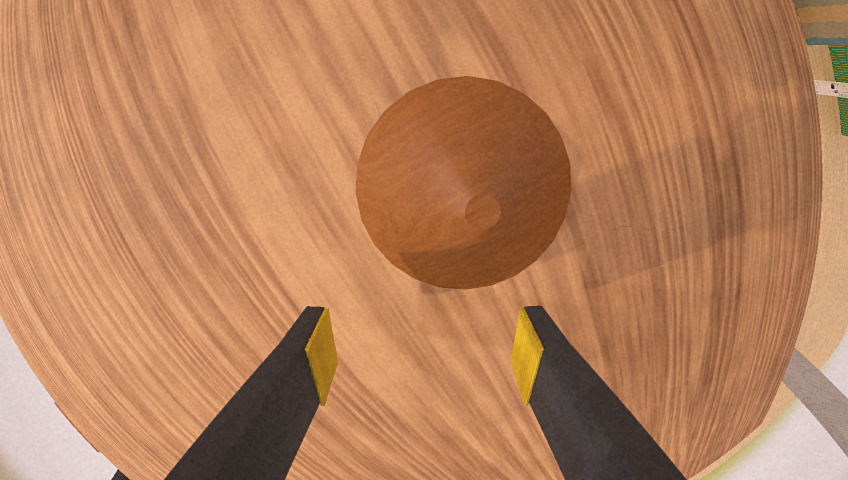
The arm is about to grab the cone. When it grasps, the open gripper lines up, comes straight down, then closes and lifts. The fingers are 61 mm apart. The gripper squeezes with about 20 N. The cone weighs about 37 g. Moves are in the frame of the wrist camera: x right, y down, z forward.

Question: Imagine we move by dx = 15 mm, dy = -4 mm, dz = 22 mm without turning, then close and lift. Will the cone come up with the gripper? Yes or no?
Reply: No
